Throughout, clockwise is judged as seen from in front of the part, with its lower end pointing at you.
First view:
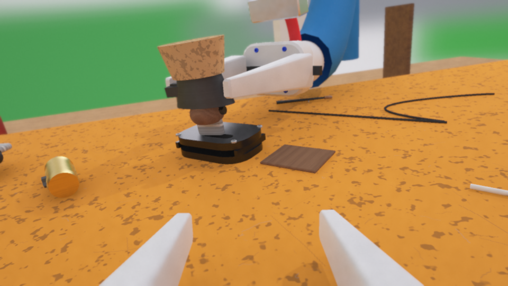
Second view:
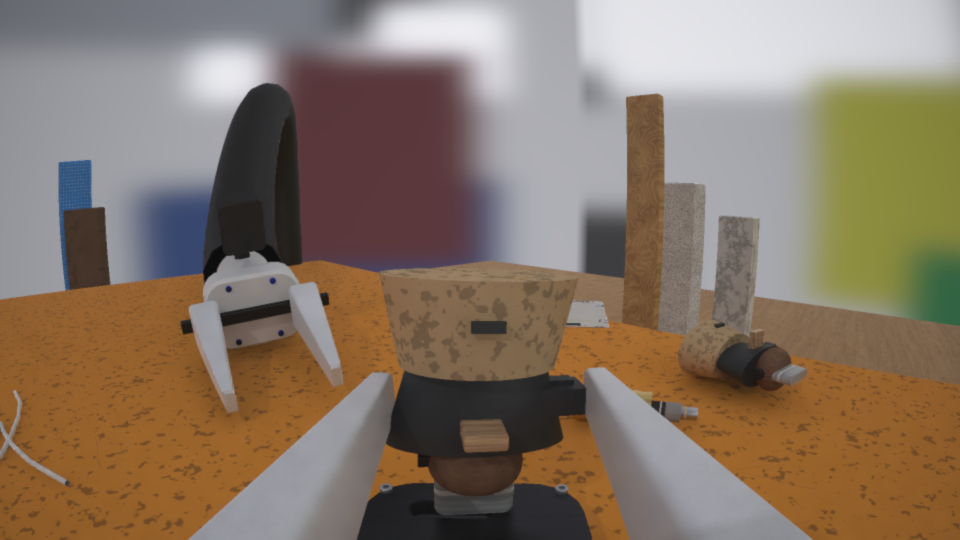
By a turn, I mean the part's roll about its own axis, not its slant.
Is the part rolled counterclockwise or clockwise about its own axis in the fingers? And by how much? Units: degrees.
clockwise, 8.2°
